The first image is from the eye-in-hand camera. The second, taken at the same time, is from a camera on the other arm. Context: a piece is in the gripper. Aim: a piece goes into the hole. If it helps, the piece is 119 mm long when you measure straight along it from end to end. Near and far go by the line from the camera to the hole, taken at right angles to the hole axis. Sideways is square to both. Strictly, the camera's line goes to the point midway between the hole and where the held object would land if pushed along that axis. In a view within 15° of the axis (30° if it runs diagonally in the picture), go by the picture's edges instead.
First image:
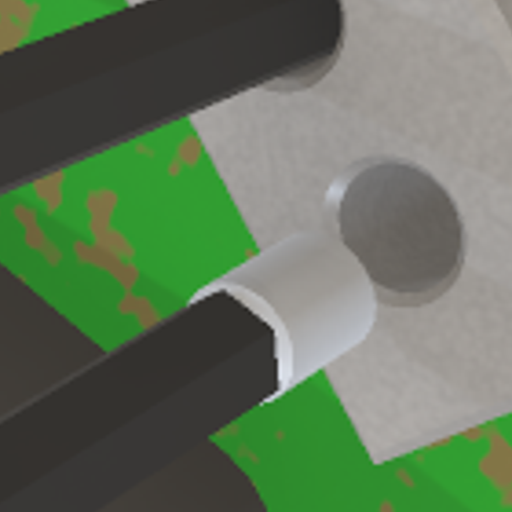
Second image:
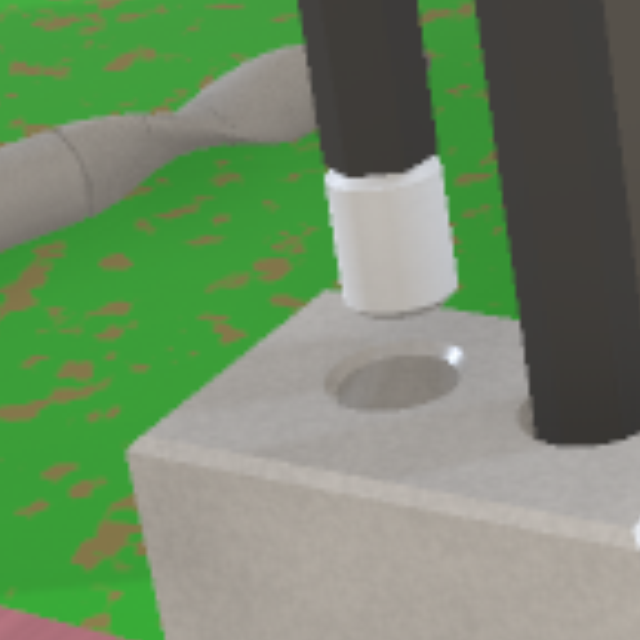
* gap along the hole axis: 4.1 mm
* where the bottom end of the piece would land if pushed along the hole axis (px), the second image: [409, 348]
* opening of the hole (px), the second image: [396, 375]
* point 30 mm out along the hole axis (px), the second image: [337, 13]
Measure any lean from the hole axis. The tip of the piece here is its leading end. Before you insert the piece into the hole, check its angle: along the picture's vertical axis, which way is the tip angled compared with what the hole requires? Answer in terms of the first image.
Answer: Up
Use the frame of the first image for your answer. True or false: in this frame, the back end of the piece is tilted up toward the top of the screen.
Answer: False
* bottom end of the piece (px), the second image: [402, 302]
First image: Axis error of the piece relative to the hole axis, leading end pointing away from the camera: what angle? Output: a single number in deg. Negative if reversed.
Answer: -4
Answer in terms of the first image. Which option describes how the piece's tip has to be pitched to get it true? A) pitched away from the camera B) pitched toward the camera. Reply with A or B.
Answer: A
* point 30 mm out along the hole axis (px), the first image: [143, 365]
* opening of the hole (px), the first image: [392, 231]
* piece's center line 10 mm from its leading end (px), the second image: [384, 181]
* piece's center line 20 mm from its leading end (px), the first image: [155, 395]
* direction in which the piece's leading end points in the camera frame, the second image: [0.10, 0.94, 0.34]
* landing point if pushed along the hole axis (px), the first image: [358, 269]
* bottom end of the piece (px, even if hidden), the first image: [328, 286]
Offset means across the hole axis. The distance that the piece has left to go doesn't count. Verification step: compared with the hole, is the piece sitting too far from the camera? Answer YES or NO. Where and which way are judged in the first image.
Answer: YES
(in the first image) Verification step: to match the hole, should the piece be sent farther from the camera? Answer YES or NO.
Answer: NO
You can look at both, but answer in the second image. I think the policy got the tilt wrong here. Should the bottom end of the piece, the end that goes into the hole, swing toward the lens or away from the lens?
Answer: away
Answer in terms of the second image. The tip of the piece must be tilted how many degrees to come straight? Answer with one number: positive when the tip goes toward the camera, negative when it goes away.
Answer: -5°
